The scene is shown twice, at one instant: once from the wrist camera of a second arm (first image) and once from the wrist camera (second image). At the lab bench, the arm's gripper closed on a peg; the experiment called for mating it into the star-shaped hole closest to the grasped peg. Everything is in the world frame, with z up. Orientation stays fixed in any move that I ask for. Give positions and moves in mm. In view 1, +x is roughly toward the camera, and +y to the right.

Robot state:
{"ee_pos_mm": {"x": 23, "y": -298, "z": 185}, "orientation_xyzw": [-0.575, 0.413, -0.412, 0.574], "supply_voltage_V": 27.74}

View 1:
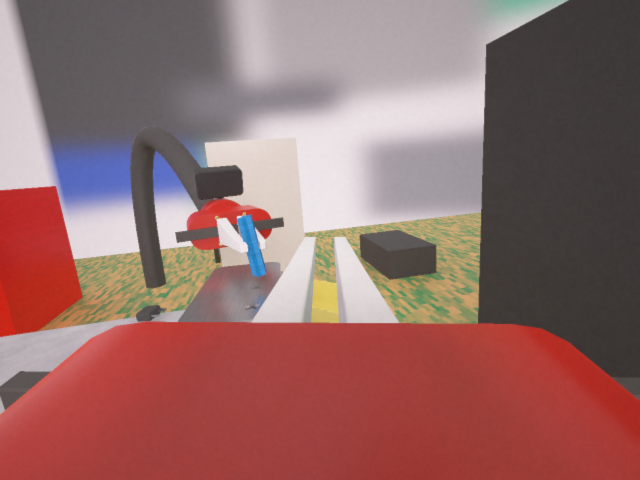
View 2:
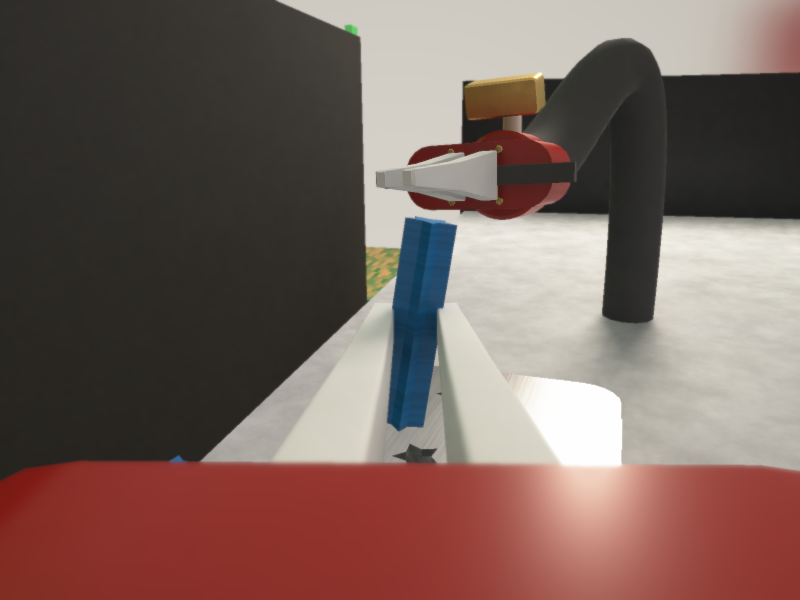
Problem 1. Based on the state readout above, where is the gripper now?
{"x": 23, "y": -298, "z": 185}

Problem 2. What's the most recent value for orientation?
[-0.575, 0.413, -0.412, 0.574]
